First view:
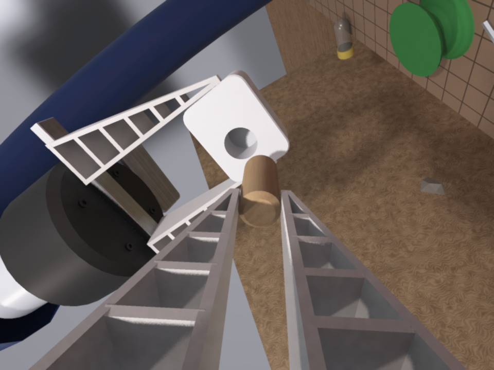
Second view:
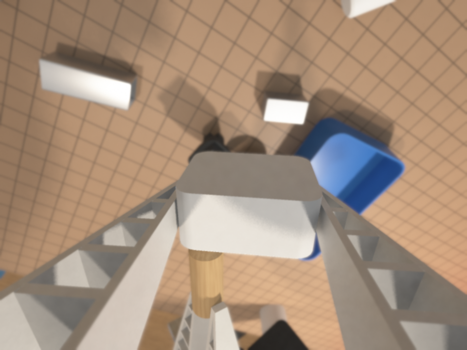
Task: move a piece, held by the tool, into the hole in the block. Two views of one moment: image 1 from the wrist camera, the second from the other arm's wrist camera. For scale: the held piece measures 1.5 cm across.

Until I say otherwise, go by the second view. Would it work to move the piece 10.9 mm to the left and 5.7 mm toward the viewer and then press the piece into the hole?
No. That move goes the wrong way. Move the piece 10.9 mm to the right and 5.7 mm toward the viewer. Then push it straight in.
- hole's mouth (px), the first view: (240, 143)
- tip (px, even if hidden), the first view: (260, 168)
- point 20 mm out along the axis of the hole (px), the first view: (237, 158)
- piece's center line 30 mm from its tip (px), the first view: (259, 201)
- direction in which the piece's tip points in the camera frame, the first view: [0.06, -0.45, 0.89]
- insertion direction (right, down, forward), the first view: [0.06, -0.45, 0.89]
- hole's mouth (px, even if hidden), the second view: (233, 225)
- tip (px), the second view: (205, 245)
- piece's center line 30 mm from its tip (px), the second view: (207, 295)
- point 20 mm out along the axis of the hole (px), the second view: (232, 264)
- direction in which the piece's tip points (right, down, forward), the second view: [0.02, -0.90, -0.43]
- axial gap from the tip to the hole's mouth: 14.1 mm
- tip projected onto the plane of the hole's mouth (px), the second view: (204, 217)
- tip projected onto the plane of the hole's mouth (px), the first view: (261, 157)
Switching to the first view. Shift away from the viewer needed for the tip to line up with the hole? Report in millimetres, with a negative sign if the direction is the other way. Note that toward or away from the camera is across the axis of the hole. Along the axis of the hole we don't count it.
-5.8
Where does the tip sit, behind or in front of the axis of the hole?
behind
